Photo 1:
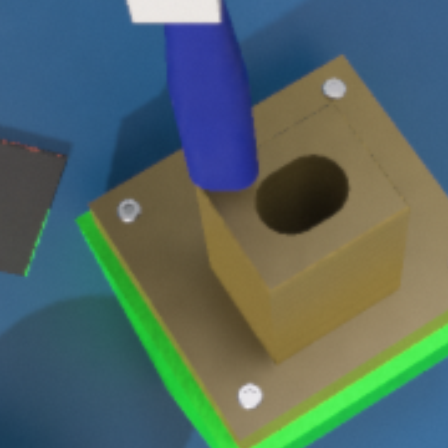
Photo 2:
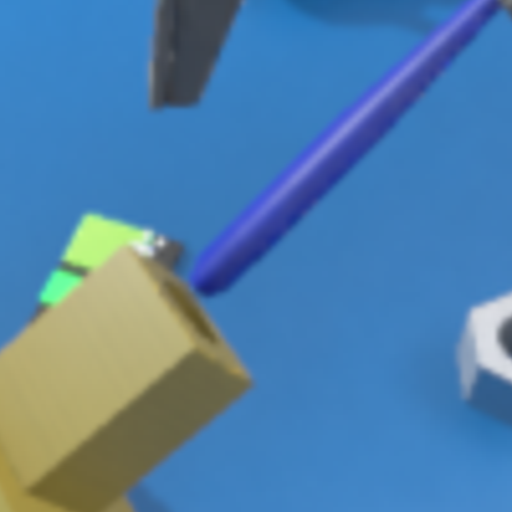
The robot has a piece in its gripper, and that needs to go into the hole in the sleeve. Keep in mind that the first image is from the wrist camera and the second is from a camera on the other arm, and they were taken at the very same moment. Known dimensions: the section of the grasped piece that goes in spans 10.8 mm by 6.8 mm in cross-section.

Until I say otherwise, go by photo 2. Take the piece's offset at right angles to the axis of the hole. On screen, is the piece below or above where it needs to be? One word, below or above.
above
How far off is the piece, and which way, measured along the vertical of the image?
2.5 mm toward the top
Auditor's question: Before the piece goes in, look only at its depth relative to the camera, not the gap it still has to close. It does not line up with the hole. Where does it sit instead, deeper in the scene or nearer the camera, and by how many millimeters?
Deeper in the scene, 11.8 mm
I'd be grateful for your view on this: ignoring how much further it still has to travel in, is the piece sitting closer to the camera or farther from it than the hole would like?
farther
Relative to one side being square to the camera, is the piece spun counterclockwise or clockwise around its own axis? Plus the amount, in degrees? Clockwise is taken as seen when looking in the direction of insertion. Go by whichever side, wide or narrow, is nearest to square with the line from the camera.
Unclear from this view: somewhere between 3° counterclockwise and 43° counterclockwise. I'd look again from closer, or from another side.
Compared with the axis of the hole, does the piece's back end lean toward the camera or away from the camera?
toward
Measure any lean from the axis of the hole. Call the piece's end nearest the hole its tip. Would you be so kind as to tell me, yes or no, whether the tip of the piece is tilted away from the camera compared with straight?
Yes
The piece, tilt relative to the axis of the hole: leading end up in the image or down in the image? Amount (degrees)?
down, 4°
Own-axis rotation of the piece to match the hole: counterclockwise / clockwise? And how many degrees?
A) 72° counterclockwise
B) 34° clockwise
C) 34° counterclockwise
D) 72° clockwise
C
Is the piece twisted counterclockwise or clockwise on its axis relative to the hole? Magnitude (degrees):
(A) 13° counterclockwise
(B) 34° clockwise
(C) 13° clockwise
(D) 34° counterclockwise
B
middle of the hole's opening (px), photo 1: (302, 194)
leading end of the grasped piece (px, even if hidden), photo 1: (225, 177)
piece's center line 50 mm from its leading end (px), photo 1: (202, 49)
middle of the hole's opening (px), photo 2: (191, 312)
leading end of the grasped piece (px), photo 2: (198, 288)
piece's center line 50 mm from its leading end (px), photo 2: (402, 86)
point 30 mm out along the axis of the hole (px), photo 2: (324, 198)
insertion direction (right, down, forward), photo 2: [-0.72, 0.64, 0.25]
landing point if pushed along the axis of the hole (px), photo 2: (191, 294)
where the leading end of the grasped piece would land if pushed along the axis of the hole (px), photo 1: (226, 181)
